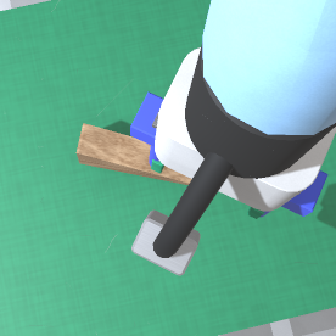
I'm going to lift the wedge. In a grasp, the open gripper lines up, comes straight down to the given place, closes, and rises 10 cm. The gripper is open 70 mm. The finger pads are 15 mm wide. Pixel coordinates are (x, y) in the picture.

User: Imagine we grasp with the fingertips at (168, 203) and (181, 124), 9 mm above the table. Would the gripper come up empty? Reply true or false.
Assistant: false
